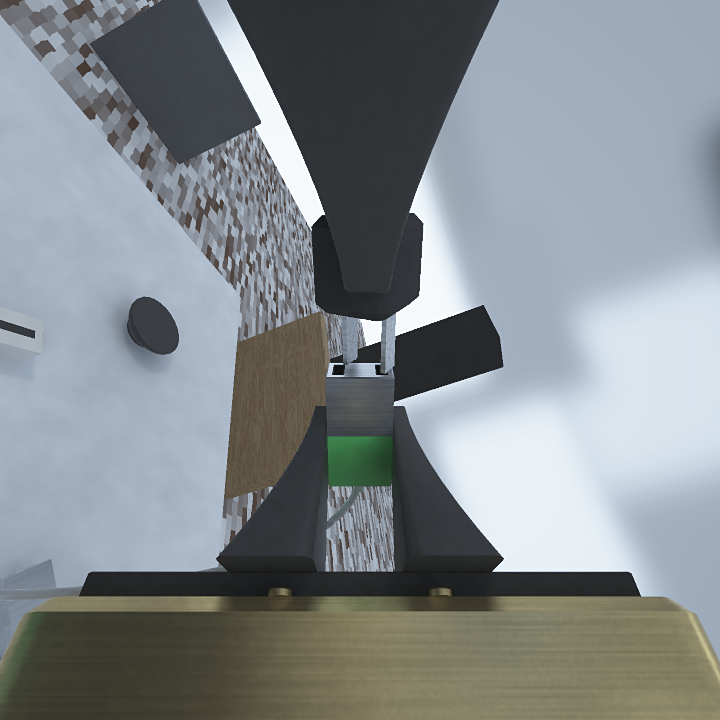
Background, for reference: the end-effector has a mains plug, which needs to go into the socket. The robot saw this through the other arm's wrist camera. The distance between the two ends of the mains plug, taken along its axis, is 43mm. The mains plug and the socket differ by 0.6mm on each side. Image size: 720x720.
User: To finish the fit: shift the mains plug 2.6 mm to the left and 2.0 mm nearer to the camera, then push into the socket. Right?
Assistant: No. Tilt the mains plug's tail end 4 degrees further from the camera, pivoting on its tip. Twist it 29 degrees anticlockwise, as seen from its tail end. Then make that move, and slide it straight in.

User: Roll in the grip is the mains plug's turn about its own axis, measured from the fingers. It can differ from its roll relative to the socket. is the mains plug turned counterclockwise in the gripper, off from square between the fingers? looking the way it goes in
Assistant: no

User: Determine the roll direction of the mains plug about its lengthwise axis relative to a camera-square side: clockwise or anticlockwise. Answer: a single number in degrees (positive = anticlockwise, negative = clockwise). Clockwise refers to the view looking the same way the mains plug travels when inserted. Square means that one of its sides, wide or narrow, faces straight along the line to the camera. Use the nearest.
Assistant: -28
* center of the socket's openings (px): (360, 369)
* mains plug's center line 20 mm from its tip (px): (368, 301)
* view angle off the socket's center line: 68 degrees
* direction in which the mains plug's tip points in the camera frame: [0.00, 0.91, 0.41]

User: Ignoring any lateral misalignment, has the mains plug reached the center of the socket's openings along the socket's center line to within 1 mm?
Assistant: yes
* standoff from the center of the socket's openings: 0.5 mm
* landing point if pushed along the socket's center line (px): (368, 367)
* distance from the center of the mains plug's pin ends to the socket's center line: 3.2 mm
